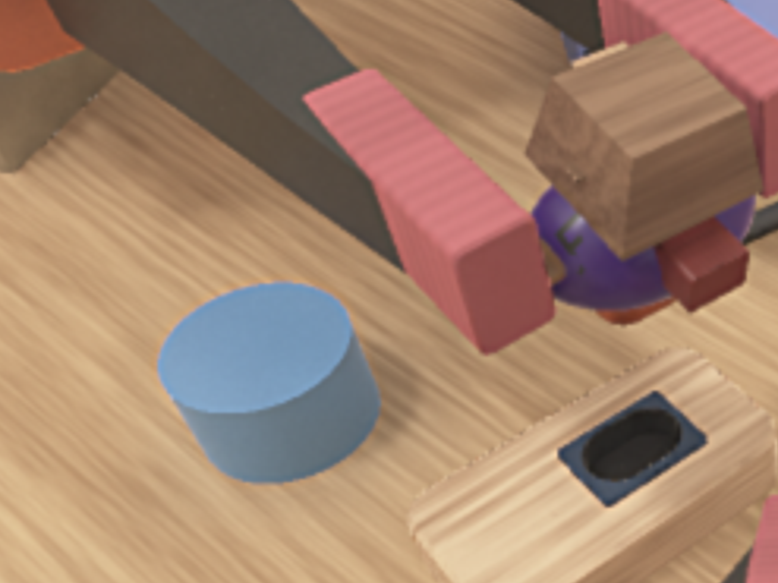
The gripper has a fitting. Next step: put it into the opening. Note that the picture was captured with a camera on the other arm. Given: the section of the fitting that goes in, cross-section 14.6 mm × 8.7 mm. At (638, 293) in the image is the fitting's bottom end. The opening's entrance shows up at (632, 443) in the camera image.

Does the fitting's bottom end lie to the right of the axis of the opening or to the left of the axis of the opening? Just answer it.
Right
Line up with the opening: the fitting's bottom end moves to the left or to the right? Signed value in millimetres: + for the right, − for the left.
-4.3
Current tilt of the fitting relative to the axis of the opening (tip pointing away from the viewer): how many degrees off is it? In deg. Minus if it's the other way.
8
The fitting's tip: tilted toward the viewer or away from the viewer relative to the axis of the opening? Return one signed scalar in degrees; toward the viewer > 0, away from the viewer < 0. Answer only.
-8
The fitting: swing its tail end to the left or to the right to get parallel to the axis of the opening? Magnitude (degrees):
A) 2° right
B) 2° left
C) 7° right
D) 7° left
D
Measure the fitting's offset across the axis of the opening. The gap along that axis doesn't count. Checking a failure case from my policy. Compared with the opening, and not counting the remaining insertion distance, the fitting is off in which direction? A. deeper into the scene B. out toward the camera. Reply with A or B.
A
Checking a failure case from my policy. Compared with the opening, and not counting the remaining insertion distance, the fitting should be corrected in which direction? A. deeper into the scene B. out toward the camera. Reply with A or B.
B
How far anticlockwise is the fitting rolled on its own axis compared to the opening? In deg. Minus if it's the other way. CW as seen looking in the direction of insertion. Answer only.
-1
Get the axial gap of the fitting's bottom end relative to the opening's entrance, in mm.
30.9
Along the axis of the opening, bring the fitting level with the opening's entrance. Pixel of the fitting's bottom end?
(657, 432)
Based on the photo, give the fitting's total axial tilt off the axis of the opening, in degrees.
11
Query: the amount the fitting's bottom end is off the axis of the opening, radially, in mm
4.5
